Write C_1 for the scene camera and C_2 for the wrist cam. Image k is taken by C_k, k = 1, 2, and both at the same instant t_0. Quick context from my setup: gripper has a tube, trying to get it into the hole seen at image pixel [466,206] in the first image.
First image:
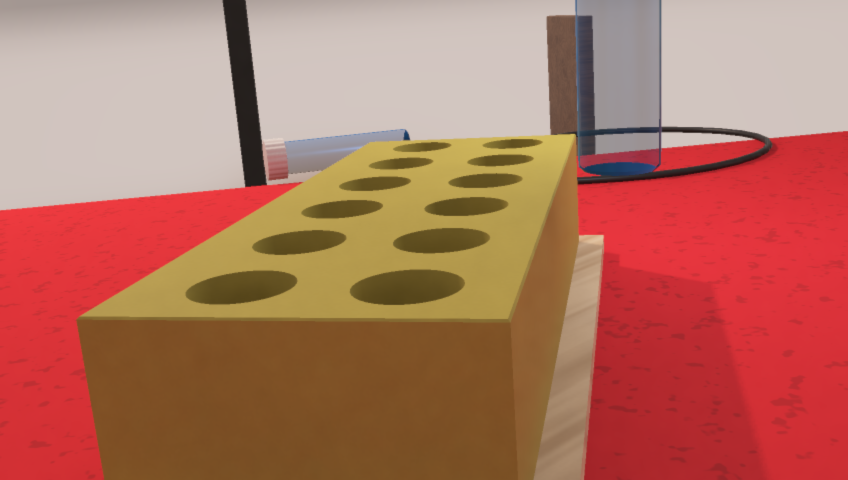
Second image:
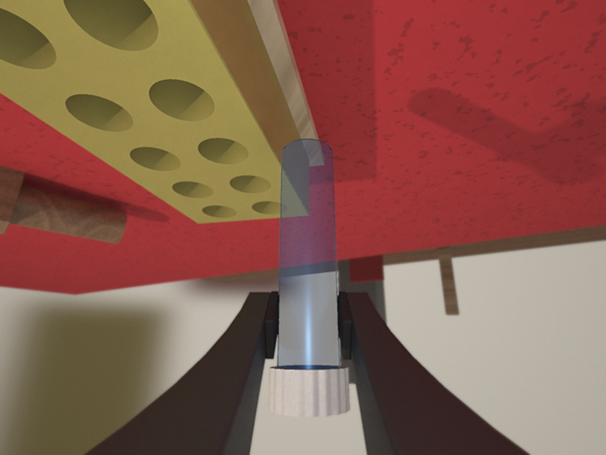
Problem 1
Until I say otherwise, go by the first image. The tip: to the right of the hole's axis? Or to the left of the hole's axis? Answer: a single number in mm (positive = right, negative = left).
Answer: +35.9
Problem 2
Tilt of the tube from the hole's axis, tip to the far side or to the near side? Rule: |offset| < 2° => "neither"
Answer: neither
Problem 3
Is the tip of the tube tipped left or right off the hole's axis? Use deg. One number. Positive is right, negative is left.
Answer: 0
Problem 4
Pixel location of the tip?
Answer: (619, 168)
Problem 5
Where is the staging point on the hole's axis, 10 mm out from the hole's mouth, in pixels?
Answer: (463, 164)
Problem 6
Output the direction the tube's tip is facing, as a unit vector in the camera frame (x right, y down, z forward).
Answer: [0.06, 0.97, 0.25]
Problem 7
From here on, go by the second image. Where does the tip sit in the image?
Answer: (307, 151)
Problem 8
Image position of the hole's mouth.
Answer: (223, 151)
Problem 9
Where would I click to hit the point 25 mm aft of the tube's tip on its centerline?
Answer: (307, 215)
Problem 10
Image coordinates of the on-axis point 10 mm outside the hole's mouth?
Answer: (221, 174)
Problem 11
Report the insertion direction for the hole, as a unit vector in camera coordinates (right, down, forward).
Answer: [0.01, -0.95, 0.32]
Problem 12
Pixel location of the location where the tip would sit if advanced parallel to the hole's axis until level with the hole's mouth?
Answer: (307, 135)
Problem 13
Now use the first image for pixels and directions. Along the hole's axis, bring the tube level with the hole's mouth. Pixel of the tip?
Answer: (619, 198)
